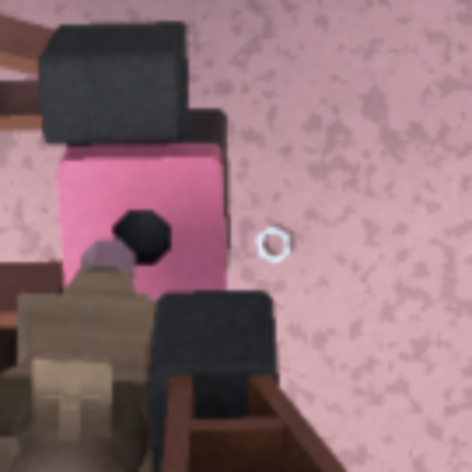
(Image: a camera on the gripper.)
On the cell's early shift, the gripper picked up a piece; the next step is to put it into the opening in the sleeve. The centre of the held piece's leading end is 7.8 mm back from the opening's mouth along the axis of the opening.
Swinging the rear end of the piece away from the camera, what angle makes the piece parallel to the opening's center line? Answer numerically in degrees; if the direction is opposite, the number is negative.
-2

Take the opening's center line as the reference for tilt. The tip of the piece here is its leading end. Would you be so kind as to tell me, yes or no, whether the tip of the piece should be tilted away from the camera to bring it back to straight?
Yes

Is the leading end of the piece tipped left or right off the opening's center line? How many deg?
2 deg left

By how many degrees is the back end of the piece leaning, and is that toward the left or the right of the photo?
2°, toward the right.

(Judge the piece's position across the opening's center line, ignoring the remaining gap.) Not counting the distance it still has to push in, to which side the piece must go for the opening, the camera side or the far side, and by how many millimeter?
To the camera side, 1.2 mm.

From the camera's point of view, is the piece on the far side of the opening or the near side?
The far side
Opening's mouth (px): (142, 237)
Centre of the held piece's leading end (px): (108, 263)
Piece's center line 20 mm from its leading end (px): (95, 338)
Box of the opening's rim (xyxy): [112, 209, 171, 265]
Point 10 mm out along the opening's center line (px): (134, 266)
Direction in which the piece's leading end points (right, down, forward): [0.00, -0.44, 0.90]
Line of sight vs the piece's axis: 22 deg
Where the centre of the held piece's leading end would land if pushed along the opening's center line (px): (115, 240)
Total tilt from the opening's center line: 3 deg
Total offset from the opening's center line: 3.1 mm
